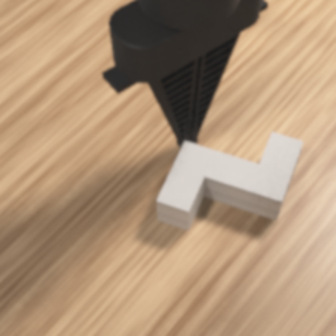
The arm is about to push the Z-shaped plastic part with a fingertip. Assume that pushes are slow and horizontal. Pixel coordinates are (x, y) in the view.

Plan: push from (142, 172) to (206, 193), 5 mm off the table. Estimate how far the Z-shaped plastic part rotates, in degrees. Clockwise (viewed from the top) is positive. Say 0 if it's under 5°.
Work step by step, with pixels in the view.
In the view, it goes mostly right.
The center of mass is at (230, 180). Projected to the push's height, it's at (230, 186).
The push's line passes below the center of mass.
Pushing right, below the center of mass, turns it counterclockwise.
Answer: -7
